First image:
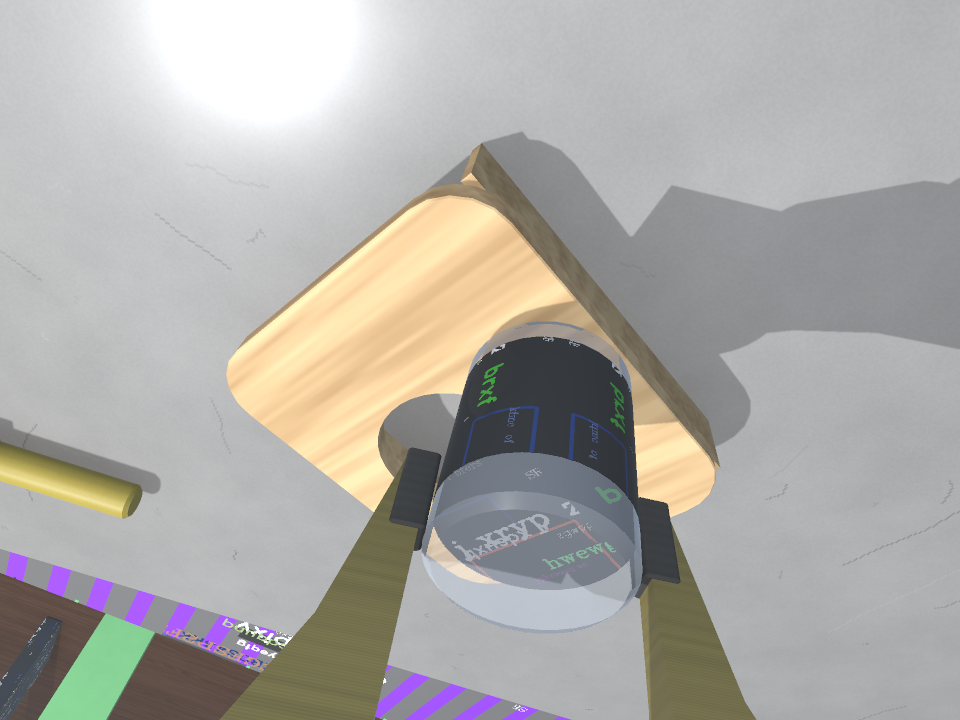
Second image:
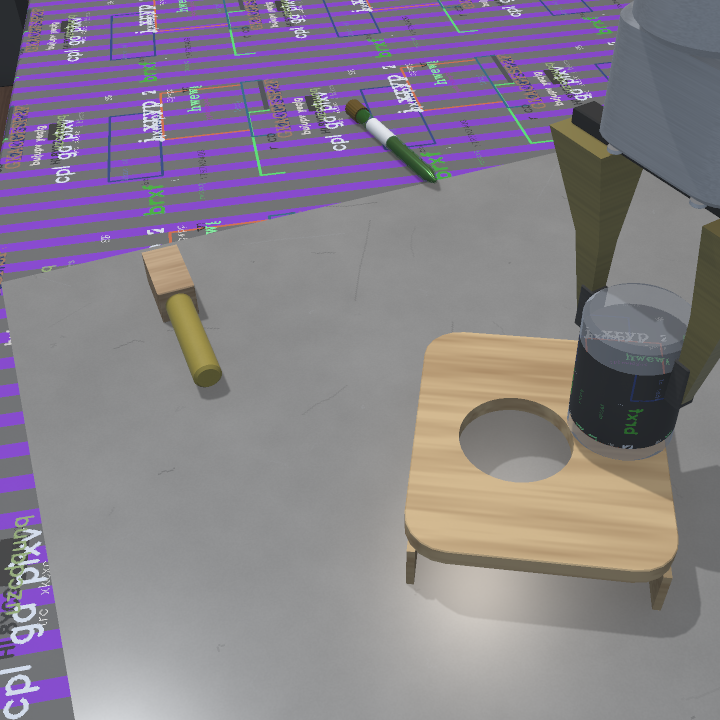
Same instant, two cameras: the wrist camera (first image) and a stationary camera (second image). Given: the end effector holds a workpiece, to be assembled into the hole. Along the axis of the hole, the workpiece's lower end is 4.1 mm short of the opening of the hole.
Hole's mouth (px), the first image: (454, 453)
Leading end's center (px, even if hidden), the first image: (548, 384)
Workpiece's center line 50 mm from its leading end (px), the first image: (530, 557)
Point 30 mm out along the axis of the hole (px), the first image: (435, 541)
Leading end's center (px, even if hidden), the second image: (618, 426)
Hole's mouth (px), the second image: (515, 438)
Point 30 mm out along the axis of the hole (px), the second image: (523, 381)
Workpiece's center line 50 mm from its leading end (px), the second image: (639, 323)
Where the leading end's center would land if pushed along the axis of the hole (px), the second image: (617, 433)
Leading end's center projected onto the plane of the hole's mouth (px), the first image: (549, 374)
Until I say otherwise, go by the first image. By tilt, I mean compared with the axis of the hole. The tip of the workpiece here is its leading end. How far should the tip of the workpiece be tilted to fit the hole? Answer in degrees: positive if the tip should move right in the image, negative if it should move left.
-2°
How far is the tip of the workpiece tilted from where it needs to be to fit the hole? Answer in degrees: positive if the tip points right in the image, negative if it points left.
+2°
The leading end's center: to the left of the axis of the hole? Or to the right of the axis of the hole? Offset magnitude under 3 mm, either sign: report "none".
Right
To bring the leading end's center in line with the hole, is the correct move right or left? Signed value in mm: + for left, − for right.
22
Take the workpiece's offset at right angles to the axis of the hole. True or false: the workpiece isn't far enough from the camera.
True
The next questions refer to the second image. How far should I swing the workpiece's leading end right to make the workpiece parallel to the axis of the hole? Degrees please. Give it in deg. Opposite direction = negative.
-2
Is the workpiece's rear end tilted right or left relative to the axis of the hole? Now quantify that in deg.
Left, 2 deg
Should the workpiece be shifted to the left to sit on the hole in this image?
Yes
